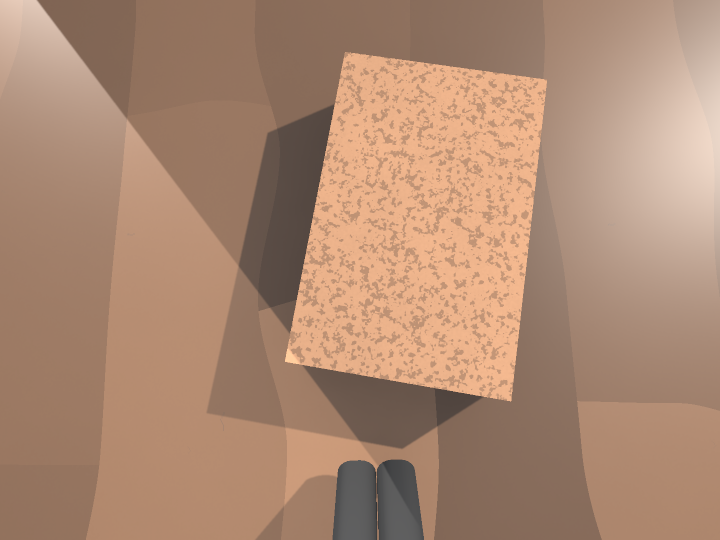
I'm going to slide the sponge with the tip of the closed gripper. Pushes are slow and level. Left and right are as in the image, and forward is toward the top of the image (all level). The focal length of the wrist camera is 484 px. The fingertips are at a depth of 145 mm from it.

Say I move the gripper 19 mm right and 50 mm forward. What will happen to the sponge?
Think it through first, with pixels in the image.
The push goes from (376, 468) to (436, 302).
In the image, it goes mostly up.
The center of mass is at (417, 226). Projected to the push's height, it's at (416, 230).
The push's line passes right of the center of mass.
Pushing up, right of the center of mass, turns it counterclockwise.
Answer: It slides, and turns counterclockwise by about 10° (seen from above).
